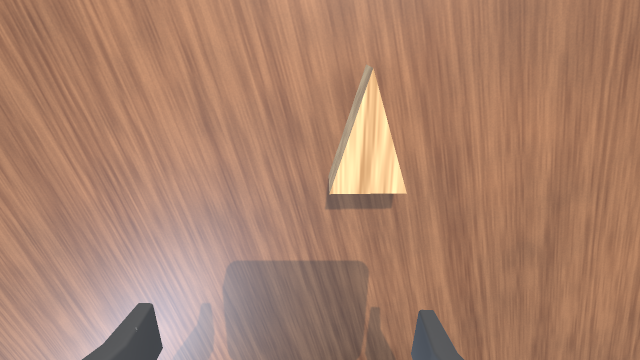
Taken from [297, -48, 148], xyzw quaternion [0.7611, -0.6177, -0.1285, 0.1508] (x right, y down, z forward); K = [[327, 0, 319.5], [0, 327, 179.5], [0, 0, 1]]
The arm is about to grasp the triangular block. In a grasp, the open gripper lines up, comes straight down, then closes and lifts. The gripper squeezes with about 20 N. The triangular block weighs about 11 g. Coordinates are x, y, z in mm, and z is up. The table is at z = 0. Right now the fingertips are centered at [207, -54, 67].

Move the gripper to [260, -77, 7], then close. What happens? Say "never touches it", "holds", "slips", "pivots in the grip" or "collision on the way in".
holds
